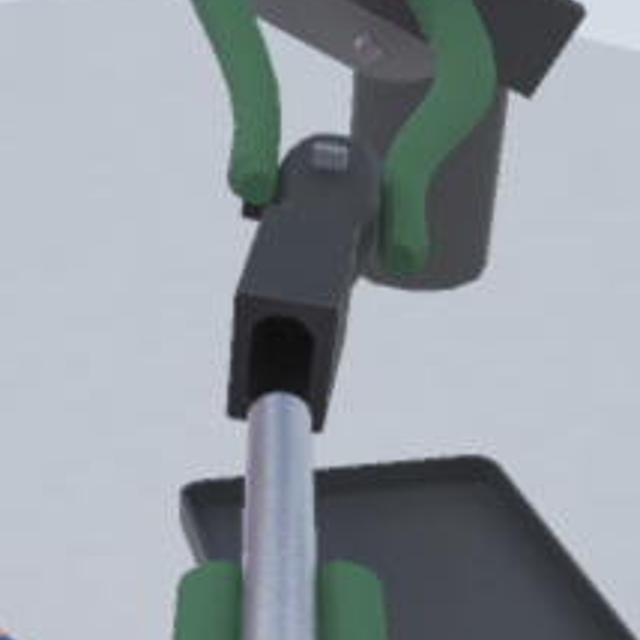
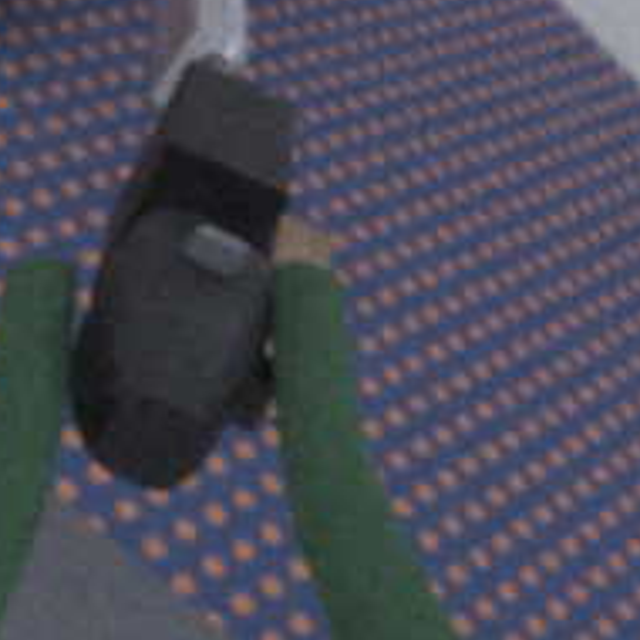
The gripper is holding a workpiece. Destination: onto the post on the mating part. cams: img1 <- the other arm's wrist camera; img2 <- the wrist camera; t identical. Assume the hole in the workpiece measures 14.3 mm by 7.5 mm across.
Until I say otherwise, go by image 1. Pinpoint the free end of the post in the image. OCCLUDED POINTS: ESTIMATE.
(279, 439)
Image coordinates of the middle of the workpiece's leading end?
(279, 365)
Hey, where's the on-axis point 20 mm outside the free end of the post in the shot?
(279, 354)
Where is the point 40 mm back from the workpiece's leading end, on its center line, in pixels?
(329, 195)
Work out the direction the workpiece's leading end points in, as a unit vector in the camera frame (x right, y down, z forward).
[-0.17, 0.68, -0.71]
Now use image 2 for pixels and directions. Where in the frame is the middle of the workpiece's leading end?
(204, 158)
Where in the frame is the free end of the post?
(198, 88)
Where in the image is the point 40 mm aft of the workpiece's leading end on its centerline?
(163, 374)
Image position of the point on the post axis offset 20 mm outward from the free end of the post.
(197, 204)
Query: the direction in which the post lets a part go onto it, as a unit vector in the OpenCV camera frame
[0.02, -0.65, 0.76]
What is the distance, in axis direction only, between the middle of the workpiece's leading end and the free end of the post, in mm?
14.3 mm
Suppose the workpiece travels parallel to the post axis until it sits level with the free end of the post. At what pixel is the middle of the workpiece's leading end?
(204, 78)
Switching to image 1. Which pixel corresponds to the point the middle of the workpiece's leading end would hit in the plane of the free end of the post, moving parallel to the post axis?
(279, 428)
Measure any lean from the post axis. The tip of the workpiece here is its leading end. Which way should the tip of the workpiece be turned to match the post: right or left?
Right
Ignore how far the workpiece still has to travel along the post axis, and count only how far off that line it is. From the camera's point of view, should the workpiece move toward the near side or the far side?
Toward the far side.
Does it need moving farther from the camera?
Yes.
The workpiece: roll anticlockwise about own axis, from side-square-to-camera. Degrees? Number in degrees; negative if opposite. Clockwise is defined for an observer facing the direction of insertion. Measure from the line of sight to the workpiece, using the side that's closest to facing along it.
-9
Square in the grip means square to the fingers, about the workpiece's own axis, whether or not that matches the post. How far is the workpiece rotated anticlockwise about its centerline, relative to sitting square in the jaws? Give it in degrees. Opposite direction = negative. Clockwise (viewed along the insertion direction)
-23
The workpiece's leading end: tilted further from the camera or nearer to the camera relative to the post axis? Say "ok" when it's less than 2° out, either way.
further
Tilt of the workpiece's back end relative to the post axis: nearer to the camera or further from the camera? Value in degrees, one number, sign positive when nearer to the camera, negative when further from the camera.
7
